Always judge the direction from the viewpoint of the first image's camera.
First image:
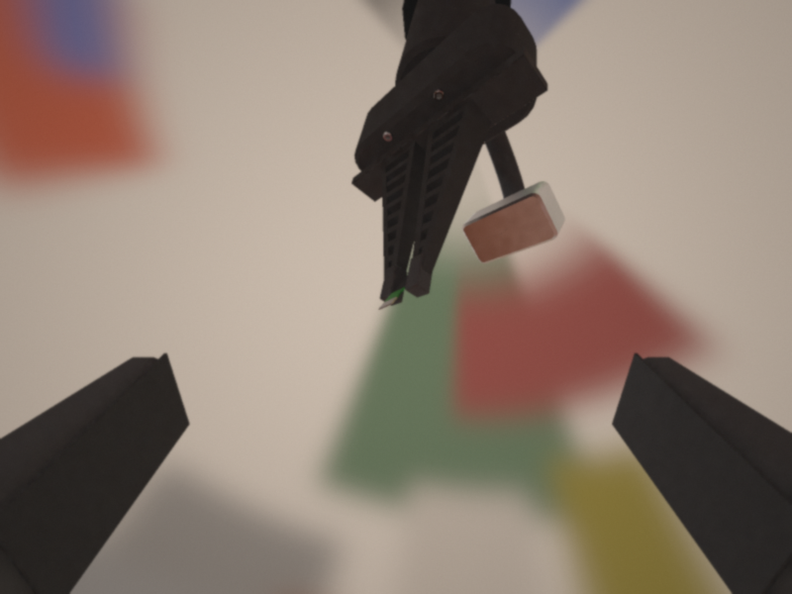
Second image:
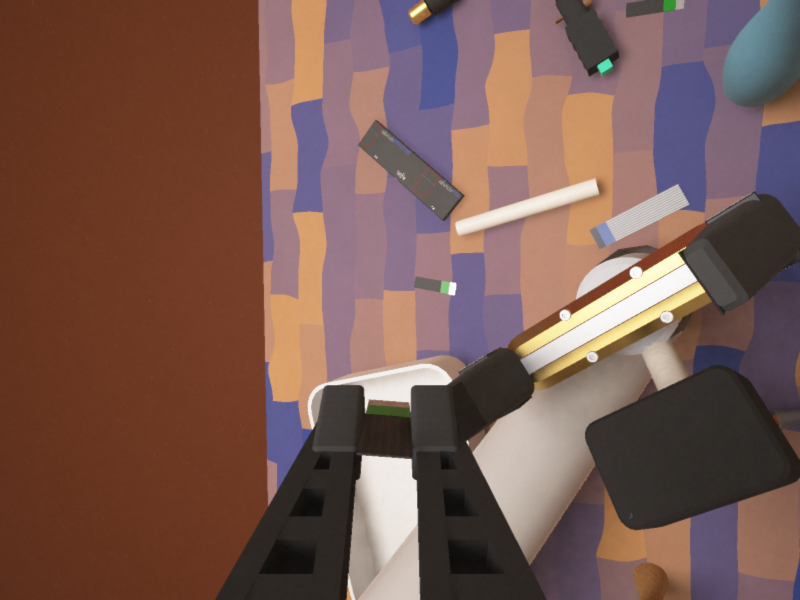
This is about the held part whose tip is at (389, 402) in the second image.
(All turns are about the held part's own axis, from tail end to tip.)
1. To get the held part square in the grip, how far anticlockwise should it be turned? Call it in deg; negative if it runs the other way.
-4.5
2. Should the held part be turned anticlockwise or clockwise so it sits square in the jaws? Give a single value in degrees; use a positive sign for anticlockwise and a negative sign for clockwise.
-4.5
